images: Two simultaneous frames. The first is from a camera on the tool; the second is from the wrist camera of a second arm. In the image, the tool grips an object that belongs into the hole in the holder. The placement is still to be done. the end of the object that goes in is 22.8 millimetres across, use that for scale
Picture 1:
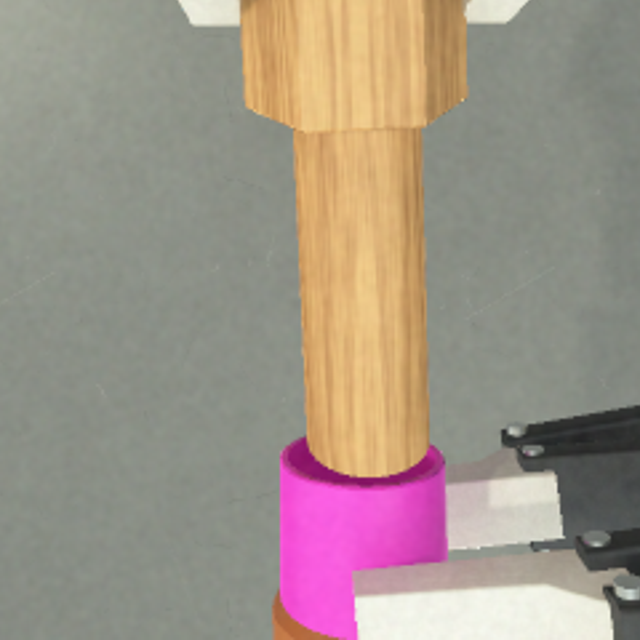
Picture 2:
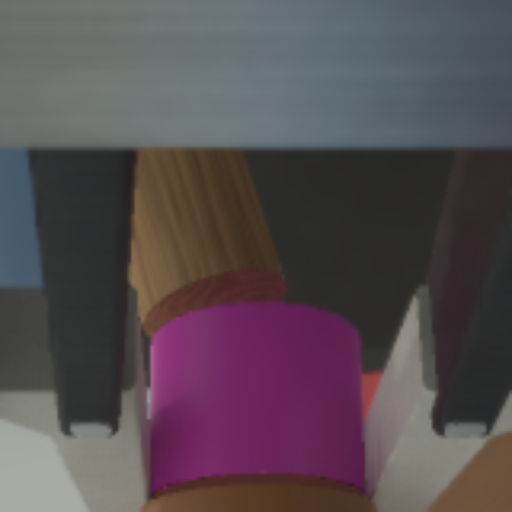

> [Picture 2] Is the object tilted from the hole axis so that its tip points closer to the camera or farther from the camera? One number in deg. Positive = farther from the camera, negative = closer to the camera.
-1
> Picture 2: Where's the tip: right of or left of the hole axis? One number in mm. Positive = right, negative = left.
-6
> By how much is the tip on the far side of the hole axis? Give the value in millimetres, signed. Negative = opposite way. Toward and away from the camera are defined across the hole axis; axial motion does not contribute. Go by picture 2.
-1
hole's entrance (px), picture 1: [361, 455]
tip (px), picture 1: [368, 437]
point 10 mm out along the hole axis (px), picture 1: [360, 400]
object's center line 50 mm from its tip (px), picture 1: [358, 178]
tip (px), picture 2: [215, 308]
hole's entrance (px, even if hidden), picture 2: [254, 343]
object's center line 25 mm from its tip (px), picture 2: [172, 169]
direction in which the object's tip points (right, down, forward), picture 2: [0.27, 0.93, -0.27]
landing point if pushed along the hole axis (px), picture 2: [215, 340]
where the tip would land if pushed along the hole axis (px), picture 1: [368, 467]
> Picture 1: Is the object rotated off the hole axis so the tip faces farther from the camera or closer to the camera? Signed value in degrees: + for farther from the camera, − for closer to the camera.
16
